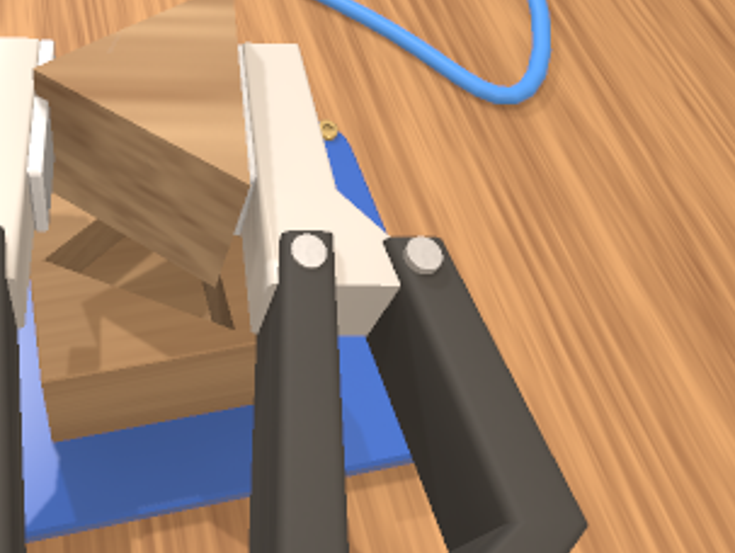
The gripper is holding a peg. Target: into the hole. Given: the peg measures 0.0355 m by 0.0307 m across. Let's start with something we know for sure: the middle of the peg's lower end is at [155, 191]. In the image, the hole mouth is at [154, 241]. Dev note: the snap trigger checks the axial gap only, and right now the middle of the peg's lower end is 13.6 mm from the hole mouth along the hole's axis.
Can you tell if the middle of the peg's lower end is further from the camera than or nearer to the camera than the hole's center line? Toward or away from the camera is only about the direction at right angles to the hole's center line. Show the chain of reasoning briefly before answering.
Lower end at [155, 191], hole at [154, 241]
Gap along the axis ≈ 13.6 mm
Pushed straight in, it lands at [151, 223]
Its miss has a component of 18.0 px further from the camera
Scale that way ≈ 4.76 px/mm
Offset = 18.0 / 4.76 = 3.8 mm
Answer: further

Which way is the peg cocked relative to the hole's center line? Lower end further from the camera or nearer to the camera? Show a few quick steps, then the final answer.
If it were straight, the peg would be seen about 28° from end-on
It's seen about 25° from end-on
Its rear end leans 28 - 25 = 3° nearer to the camera, so its lower end points further from the camera
Answer: further

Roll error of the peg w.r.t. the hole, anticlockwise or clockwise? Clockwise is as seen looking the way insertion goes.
clockwise
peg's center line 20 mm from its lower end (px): [162, 139]
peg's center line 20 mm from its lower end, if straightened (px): [161, 135]
